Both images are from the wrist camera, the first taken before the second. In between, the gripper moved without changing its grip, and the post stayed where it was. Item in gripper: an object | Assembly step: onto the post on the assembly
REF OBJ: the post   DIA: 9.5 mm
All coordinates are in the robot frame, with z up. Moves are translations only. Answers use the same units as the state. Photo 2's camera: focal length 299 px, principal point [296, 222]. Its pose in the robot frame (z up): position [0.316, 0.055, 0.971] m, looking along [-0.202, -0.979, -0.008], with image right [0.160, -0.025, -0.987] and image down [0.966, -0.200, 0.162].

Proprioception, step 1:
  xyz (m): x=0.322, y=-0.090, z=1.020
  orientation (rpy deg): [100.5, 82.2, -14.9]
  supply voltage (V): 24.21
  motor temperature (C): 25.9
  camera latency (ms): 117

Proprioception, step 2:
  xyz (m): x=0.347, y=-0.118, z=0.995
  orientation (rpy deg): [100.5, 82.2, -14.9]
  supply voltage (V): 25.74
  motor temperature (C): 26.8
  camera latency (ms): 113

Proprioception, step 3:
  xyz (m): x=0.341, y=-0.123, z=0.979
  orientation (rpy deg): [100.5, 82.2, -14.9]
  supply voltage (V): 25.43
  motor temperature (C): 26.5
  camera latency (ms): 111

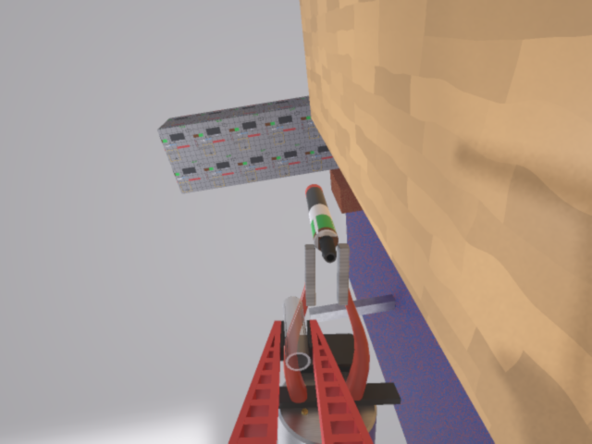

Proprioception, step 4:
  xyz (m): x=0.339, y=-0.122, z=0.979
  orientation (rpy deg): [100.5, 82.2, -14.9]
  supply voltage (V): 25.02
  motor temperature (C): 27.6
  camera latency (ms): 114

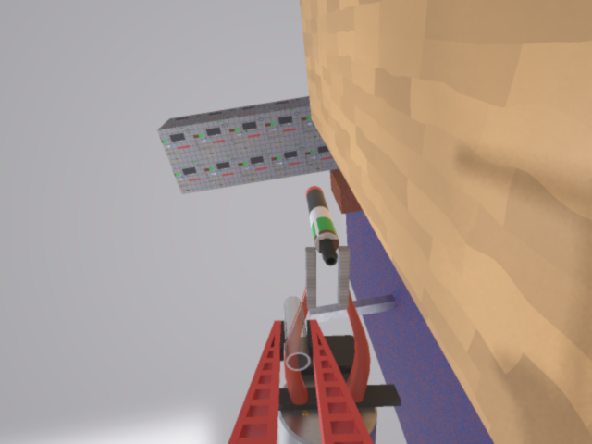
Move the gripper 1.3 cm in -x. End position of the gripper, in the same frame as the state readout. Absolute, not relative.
x=0.326, y=-0.122, z=0.979
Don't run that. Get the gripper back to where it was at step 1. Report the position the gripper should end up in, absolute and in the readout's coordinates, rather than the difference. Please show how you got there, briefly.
Now at x=0.339, y=-0.122, z=0.979
Move by x=-0.017, y=0.032, z=0.041
x: 0.339 - 0.017 = 0.322
y: -0.122 + 0.032 = -0.090
z: 0.979 + 0.041 = 1.020
=> x=0.322, y=-0.090, z=1.020
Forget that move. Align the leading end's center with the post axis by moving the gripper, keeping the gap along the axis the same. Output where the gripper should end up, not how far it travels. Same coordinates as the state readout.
x=0.322, y=-0.108, z=0.952
